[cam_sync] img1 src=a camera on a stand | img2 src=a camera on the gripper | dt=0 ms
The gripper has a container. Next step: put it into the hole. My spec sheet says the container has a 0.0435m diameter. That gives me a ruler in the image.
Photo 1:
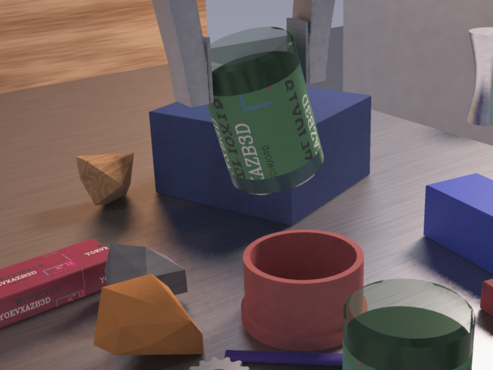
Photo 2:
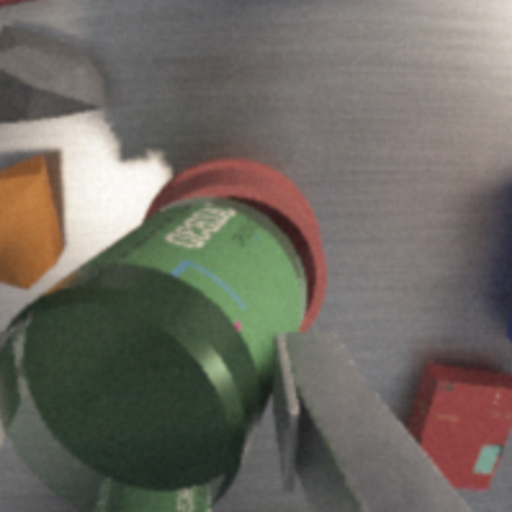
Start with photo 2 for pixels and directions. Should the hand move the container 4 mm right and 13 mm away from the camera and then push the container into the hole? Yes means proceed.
No. Tilt the container's back end 15° right, pivoting on its leading end. Then make that move, and push it straight in.
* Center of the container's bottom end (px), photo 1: [278, 171]
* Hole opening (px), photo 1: [303, 254]
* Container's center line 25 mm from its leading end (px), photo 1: [264, 123]
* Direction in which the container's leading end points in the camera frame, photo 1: [0.26, 0.84, 0.48]
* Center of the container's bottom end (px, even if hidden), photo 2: [214, 286]
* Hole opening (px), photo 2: [230, 280]
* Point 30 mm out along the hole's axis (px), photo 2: [232, 320]
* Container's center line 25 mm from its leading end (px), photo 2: [180, 328]
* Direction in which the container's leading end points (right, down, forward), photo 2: [0.26, -0.38, 0.88]
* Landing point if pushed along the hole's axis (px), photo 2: [215, 238]
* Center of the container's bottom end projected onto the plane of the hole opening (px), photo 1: [280, 247]
